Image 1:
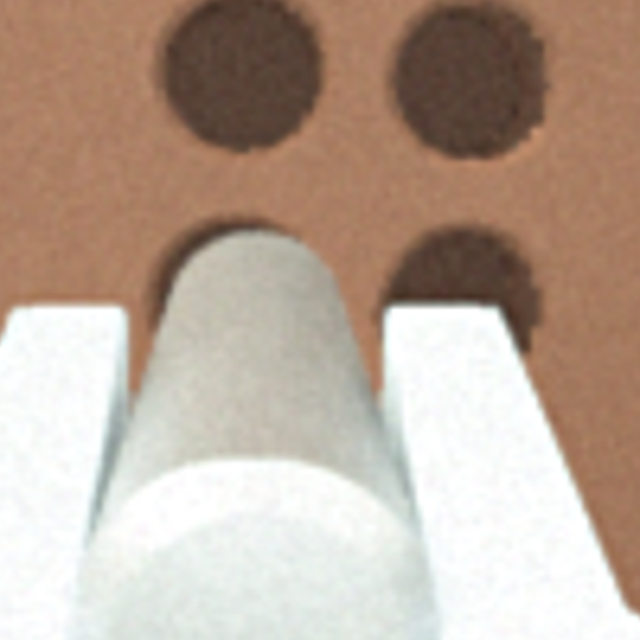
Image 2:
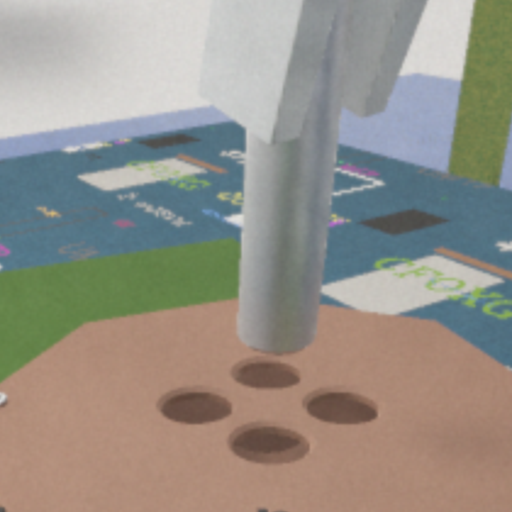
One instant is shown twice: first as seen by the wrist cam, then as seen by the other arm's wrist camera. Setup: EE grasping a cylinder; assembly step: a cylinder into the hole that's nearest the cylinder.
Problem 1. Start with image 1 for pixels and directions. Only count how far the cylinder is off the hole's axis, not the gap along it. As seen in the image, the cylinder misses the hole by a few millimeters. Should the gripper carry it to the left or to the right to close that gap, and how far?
To the left, 2.2 mm
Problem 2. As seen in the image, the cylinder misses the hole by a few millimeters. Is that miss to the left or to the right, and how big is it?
To the right, 2.2 mm
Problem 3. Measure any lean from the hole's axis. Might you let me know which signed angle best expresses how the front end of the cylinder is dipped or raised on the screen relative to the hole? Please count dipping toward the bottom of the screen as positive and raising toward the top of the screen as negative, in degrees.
-3°
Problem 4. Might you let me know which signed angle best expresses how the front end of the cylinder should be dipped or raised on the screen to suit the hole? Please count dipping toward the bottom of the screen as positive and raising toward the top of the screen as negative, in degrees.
+3°
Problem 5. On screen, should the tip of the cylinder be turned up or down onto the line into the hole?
down
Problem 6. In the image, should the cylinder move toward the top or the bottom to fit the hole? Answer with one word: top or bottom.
bottom
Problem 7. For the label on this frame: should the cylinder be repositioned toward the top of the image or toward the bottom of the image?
Bottom
